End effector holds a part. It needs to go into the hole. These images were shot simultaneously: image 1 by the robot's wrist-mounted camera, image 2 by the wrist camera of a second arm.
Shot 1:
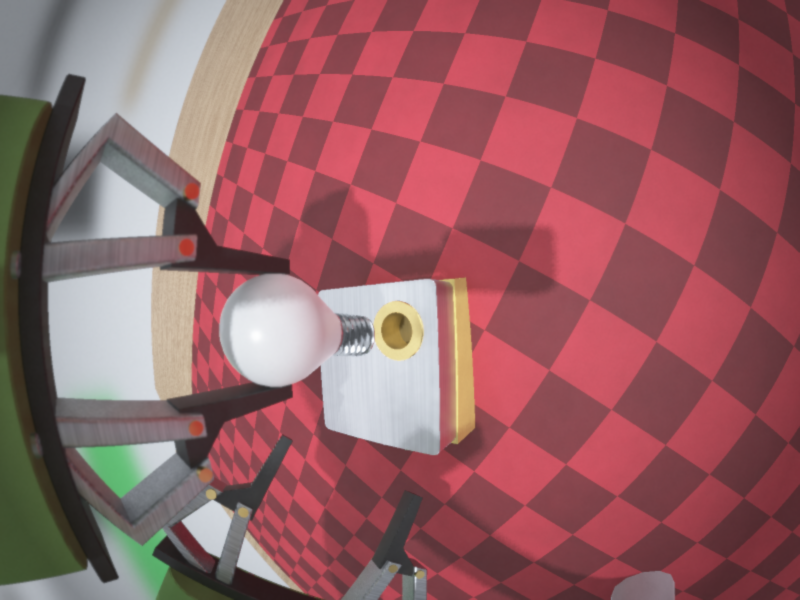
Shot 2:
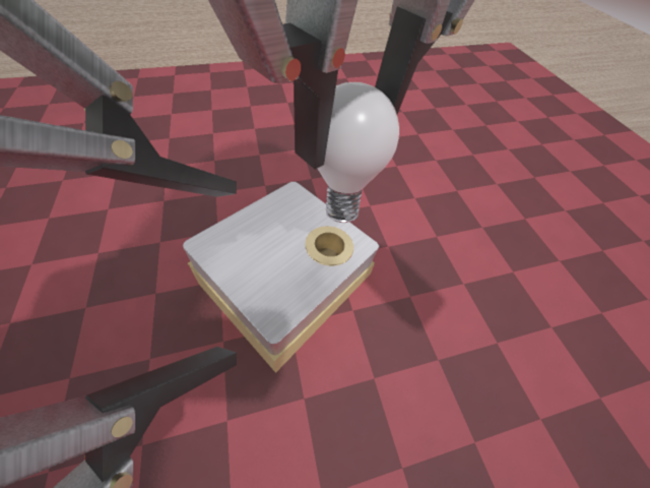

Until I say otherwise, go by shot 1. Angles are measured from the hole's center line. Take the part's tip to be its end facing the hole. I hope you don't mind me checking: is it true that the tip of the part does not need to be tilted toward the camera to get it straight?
Yes

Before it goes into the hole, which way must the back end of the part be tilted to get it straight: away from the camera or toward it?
The back end must be tilted 10° toward the camera.

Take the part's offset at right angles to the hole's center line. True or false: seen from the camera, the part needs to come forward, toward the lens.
False

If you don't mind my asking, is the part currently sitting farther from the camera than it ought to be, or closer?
closer

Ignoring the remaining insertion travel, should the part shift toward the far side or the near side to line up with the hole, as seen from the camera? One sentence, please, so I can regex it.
It should shift toward the far side.

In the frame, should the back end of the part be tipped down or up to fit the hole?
down

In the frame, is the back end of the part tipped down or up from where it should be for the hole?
up
